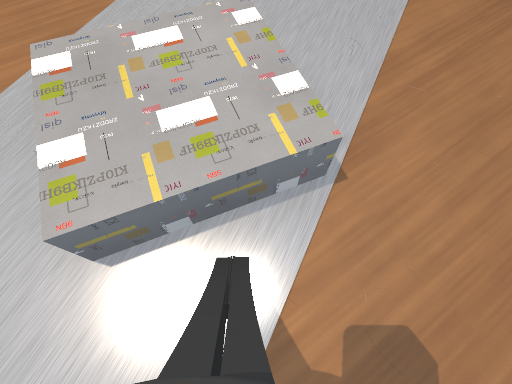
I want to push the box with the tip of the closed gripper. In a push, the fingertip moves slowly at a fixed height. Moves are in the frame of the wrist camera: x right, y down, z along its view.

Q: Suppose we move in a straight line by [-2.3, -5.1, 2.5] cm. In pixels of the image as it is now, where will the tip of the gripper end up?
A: [197, 164]

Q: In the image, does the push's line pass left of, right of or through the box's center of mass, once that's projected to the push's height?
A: Through it

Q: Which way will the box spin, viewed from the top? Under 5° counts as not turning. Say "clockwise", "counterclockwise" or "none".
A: none

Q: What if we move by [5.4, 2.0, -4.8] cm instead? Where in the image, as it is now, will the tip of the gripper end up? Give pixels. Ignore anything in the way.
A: [393, 367]

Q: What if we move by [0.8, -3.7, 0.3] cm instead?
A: [249, 188]
